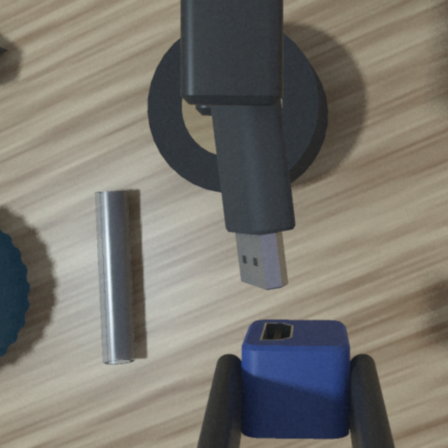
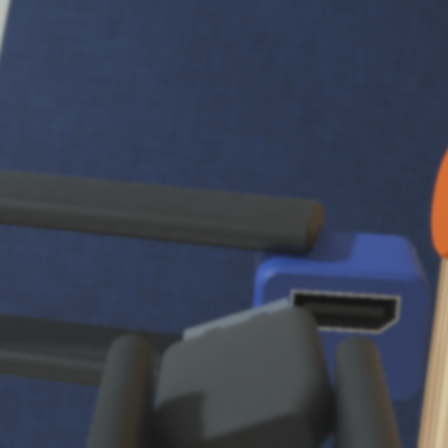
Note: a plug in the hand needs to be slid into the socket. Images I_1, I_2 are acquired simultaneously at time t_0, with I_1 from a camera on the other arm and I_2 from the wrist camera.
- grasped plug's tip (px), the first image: (265, 284)
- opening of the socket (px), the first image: (277, 331)
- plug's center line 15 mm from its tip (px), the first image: (255, 194)
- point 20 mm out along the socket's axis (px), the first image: (277, 224)
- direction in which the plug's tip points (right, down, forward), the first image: [0.12, 0.99, 0.07]
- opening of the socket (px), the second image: (344, 312)
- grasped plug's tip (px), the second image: (241, 329)
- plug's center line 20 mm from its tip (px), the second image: (242, 381)
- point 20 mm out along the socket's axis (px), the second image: (356, 376)
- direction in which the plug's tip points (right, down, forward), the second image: [-0.01, -0.10, 1.00]
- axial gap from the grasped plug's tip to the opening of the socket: 11.0 mm
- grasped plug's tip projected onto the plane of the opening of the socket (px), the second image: (241, 296)
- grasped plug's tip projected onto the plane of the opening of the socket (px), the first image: (265, 349)
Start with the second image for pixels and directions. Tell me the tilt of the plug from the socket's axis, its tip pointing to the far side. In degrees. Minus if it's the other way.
7
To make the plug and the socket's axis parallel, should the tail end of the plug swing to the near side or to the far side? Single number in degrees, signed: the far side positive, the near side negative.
7
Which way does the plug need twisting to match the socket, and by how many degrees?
Clockwise, 22°
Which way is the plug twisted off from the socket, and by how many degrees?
Counterclockwise, 22°
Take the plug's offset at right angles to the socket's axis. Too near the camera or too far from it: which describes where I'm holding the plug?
Too near the camera.
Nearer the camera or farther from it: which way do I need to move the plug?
Farther from it.
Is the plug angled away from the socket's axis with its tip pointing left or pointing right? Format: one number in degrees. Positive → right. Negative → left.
-1
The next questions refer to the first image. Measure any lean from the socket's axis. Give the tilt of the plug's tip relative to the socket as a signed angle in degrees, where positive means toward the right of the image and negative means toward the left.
+7°
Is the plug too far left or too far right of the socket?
left
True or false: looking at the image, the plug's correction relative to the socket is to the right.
True
